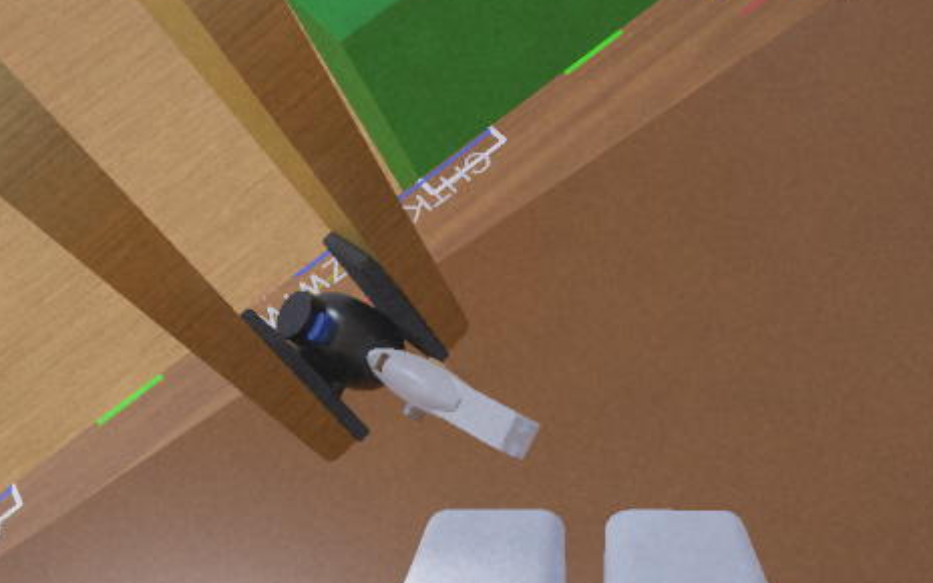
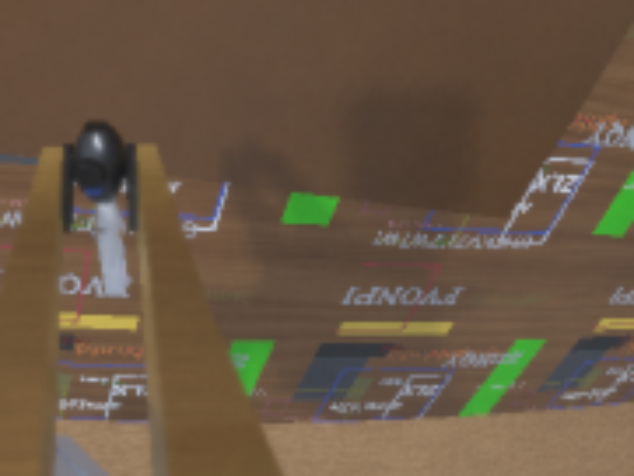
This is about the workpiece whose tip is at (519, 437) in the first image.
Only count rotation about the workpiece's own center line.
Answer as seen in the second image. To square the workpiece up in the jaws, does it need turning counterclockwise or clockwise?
Counterclockwise
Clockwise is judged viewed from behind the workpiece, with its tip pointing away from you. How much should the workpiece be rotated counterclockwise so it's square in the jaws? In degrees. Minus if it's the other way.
18
